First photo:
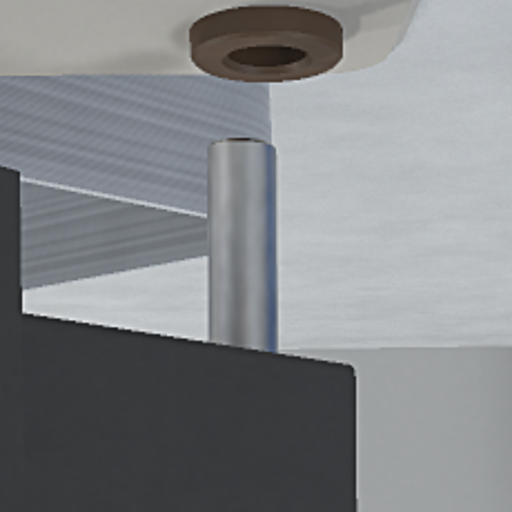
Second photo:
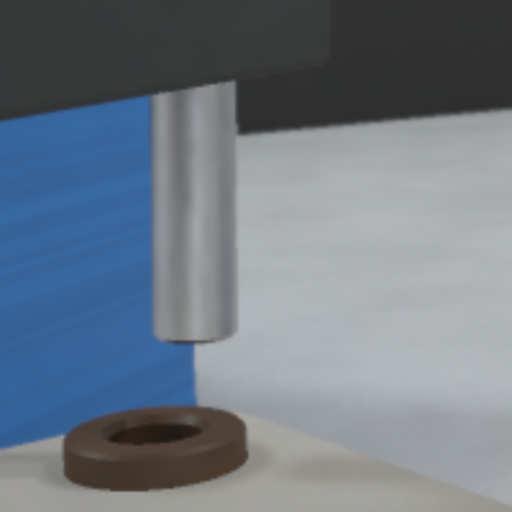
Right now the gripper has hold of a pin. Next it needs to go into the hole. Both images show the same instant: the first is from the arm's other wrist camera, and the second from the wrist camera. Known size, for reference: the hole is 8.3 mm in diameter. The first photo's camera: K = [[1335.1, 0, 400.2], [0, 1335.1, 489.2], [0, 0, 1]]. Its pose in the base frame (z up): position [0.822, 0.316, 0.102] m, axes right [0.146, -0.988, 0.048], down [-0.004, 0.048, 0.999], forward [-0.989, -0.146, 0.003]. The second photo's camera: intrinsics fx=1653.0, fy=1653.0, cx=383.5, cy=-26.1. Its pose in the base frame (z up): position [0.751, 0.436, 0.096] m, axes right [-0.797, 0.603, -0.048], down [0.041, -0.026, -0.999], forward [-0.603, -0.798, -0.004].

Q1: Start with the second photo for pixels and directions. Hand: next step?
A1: Swing the pin's tail end 2° left, pivoting on its tip. Move the pin 3.9 mm left and 1.3 mm to the far side. Then slide it straight in.
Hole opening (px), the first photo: (267, 60)
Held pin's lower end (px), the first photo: (241, 145)
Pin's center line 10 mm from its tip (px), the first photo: (242, 239)
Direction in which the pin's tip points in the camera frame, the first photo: [-0.01, -1.00, -0.02]
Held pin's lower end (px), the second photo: (195, 335)
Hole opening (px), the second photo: (154, 428)
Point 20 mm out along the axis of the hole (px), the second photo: (143, 201)
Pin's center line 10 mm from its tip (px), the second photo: (194, 221)
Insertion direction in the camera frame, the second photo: [0.05, 1.00, 0.00]
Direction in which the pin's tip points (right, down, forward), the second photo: [0.01, 1.00, 0.02]
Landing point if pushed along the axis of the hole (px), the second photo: (199, 429)
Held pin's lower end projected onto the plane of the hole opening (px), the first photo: (237, 69)

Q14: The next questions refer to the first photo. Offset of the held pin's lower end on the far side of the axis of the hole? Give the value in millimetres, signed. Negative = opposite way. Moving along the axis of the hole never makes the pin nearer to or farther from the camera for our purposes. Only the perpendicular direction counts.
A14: 2.6

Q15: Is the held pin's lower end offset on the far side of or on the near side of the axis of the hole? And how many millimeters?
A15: 2.6 mm to the far side

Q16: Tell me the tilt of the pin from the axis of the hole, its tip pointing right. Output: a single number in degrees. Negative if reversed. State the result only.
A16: 2

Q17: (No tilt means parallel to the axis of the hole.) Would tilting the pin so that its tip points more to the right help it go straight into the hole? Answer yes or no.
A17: no

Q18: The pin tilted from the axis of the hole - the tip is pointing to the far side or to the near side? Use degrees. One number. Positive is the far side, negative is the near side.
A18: -1
